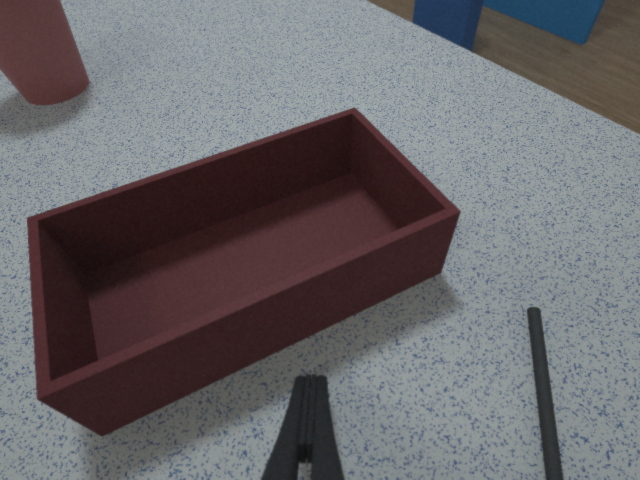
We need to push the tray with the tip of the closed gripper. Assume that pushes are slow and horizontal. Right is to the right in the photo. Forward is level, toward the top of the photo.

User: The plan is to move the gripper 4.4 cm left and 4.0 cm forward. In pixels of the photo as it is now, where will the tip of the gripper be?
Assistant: (212, 293)

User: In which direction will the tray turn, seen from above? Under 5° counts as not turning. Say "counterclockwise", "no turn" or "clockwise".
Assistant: clockwise

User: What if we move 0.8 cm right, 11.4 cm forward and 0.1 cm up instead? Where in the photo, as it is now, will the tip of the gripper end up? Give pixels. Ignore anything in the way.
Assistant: (328, 173)

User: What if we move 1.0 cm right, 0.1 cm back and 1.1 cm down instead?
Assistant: (338, 395)

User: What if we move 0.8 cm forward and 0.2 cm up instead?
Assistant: (311, 360)

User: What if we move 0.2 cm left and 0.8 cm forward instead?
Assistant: (305, 361)
